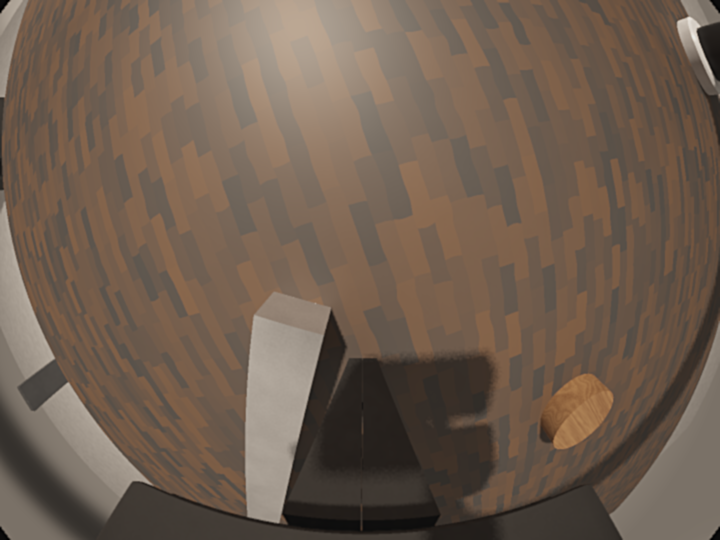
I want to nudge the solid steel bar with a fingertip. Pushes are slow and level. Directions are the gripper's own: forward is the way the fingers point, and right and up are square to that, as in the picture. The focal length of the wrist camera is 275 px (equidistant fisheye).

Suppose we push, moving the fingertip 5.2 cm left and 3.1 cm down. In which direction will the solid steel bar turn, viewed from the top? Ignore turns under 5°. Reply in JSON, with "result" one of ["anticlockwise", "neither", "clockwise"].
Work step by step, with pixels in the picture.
The push goes from (362, 370) to (271, 407).
In the picture, it goes mostly left.
The center of mass is at (271, 459). Projected to the push's height, it's at (273, 454).
The push's line passes above the center of mass.
Pushing left, above the center of mass, turns it counterclockwise.
Answer: {"result": "anticlockwise"}

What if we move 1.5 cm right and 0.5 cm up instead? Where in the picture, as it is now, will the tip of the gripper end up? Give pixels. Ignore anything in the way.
(393, 362)

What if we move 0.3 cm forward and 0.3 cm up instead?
(362, 362)

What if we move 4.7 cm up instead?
(363, 279)
